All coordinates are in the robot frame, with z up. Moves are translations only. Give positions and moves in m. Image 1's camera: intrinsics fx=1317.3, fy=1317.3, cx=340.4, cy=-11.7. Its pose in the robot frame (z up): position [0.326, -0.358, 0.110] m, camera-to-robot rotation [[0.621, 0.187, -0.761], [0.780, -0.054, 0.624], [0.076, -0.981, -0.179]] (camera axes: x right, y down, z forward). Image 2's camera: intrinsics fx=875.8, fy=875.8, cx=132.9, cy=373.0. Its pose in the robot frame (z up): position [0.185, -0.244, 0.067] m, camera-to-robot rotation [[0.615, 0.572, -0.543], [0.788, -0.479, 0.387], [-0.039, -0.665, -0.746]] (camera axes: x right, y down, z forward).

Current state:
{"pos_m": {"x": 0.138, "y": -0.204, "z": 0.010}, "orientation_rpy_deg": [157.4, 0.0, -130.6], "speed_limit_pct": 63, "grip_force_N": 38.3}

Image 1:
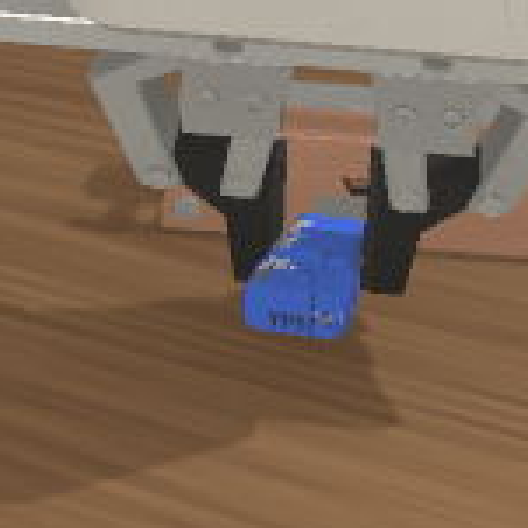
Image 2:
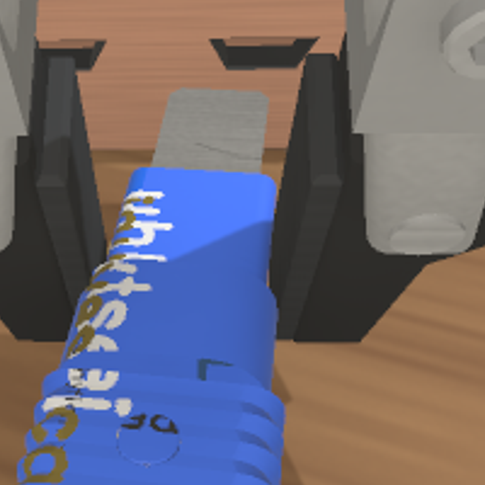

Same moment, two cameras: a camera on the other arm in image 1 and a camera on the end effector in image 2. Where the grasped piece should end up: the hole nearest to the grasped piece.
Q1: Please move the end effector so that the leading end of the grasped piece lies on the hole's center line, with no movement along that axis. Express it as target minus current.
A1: {"x": 0.003, "y": 0.004, "z": 0.000}
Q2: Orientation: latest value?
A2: [157.4, 0.0, -130.6]
